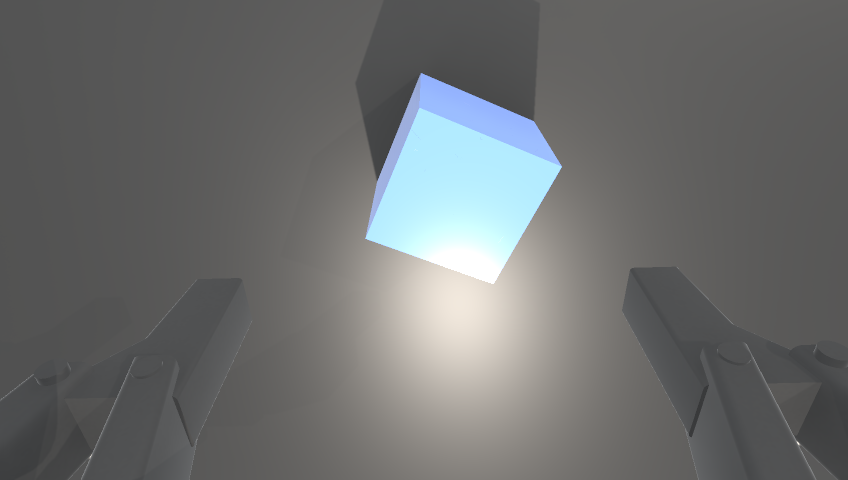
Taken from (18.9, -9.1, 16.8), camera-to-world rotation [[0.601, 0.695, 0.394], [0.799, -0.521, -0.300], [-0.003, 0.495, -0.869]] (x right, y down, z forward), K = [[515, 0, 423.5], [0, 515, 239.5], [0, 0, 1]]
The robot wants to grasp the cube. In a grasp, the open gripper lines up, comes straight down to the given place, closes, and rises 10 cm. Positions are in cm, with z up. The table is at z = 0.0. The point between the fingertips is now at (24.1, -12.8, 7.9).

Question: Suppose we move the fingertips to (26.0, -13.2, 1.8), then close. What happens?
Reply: It slips out as the fingers close.
